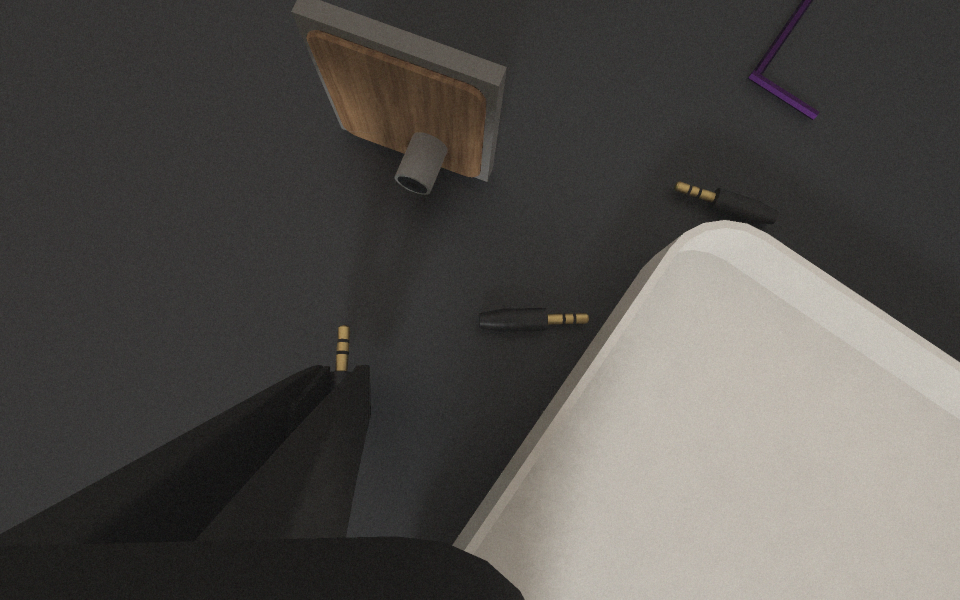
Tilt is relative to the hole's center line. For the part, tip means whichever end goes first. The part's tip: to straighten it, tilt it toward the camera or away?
Toward, by 12°.

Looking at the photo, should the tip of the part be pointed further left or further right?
It should be pointed further right.

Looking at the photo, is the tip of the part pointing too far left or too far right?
It's pointing too far left.

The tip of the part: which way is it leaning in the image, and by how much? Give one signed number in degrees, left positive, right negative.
19°

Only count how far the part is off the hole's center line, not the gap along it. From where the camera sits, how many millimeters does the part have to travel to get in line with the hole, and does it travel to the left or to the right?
2.0 mm, to the right
